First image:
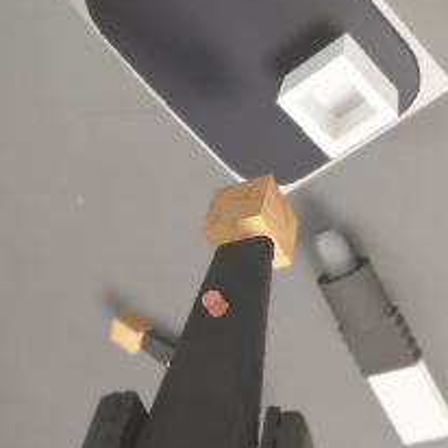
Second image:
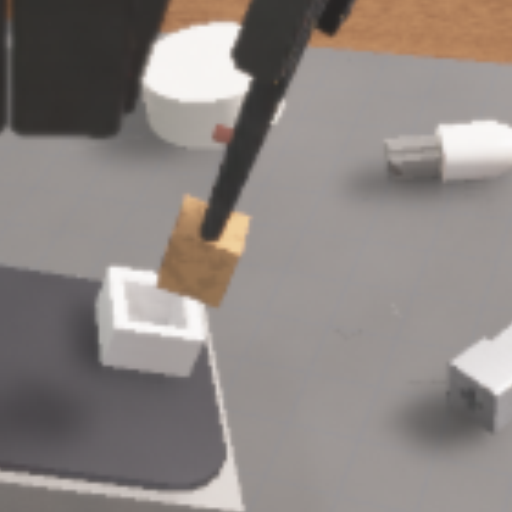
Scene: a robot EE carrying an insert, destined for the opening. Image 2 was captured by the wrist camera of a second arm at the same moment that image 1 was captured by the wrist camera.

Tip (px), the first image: x=257, y=204
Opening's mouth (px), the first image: x=336, y=109
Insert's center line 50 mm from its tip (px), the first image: x=199, y=431
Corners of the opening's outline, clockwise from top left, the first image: x=295, y=103, x=340, y=72, x=378, y=114, x=333, y=143
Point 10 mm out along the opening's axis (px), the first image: x=332, y=136
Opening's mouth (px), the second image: x=155, y=302
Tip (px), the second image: x=191, y=279
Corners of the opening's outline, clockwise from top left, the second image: x=123, y=277, x=181, y=286, x=188, y=327, x=128, y=319
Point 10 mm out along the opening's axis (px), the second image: x=170, y=264
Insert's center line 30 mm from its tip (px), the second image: x=246, y=137
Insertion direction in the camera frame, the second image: [-0.21, 0.74, 0.64]
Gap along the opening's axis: 20.3 mm
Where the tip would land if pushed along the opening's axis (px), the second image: x=158, y=360
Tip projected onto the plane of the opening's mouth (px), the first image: x=275, y=143
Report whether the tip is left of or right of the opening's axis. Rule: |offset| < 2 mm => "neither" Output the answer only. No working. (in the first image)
Left
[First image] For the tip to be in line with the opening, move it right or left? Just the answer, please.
Right
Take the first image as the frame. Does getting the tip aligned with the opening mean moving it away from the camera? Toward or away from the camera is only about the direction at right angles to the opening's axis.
No
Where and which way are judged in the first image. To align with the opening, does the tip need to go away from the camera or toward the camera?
Toward
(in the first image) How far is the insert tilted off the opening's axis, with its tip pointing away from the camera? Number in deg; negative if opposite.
1
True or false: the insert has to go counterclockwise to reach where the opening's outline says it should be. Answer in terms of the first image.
True.
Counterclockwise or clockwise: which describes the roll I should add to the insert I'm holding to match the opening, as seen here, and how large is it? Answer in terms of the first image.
Counterclockwise, 17°.
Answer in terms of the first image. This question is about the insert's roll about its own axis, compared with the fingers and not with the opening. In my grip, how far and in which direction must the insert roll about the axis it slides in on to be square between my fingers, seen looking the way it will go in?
17° clockwise
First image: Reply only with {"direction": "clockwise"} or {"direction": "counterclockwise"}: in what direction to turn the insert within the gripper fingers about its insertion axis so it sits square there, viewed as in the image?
{"direction": "clockwise"}
